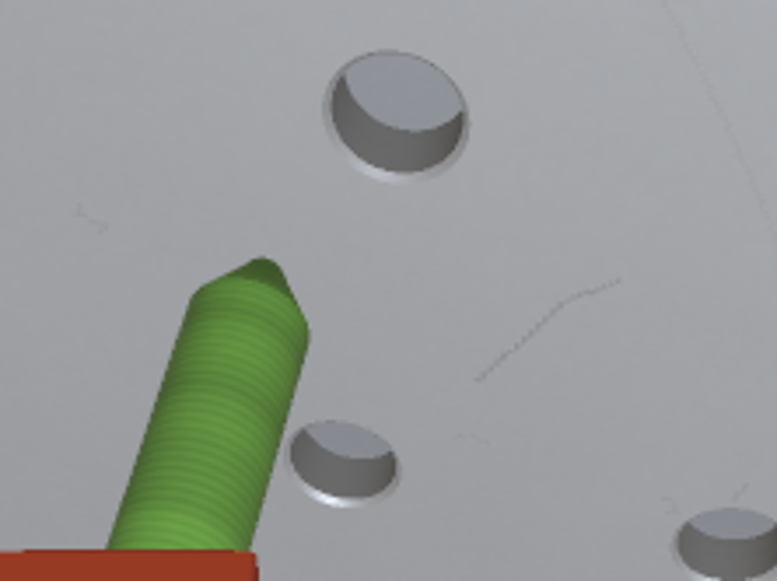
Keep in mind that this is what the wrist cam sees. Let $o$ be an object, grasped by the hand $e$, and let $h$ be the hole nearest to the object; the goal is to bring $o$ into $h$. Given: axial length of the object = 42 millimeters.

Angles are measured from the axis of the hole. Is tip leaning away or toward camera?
toward
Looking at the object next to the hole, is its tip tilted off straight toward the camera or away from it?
Its tip is tilted off toward the camera.
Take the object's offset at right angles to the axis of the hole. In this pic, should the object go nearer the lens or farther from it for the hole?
Nearer
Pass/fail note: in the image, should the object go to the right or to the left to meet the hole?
To the right
